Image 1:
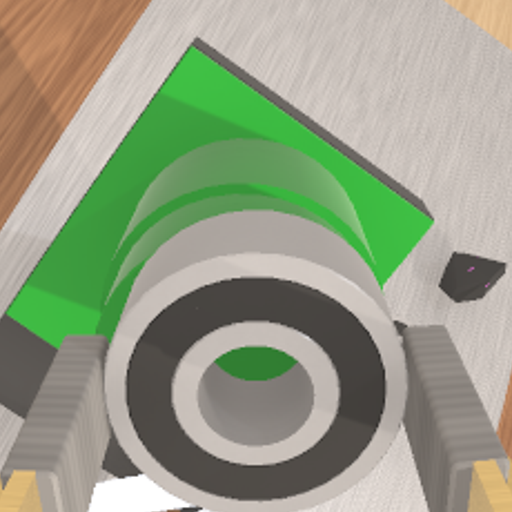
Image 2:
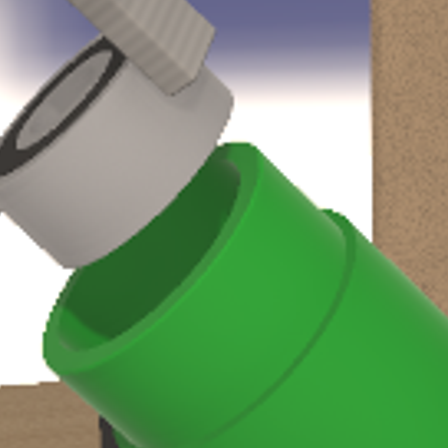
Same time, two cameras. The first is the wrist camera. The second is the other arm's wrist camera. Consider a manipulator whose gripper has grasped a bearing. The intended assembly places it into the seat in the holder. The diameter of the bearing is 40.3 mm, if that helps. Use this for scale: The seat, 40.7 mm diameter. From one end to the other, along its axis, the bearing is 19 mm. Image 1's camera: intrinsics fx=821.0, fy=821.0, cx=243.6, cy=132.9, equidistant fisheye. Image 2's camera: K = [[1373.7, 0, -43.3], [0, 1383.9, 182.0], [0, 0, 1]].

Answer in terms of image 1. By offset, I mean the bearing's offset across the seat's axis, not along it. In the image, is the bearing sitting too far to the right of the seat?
Yes
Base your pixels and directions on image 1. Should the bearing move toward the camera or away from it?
away
